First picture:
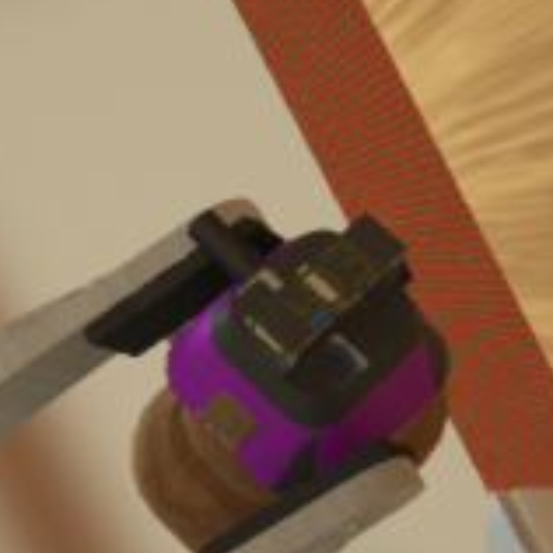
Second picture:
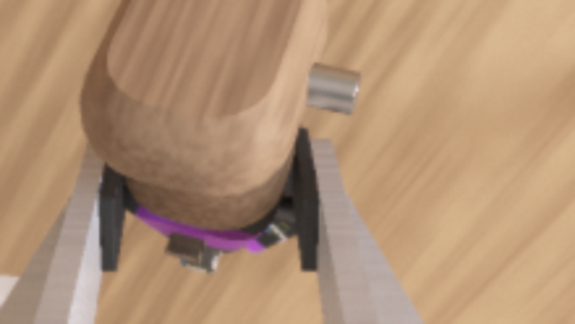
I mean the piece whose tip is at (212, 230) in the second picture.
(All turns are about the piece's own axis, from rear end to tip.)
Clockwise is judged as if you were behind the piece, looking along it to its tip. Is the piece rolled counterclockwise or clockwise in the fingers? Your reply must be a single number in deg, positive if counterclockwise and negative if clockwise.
-16.7
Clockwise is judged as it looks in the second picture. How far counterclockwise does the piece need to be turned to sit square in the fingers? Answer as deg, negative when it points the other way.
16.7
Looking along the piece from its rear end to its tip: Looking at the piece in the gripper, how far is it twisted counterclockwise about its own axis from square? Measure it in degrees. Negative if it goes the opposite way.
-16.7
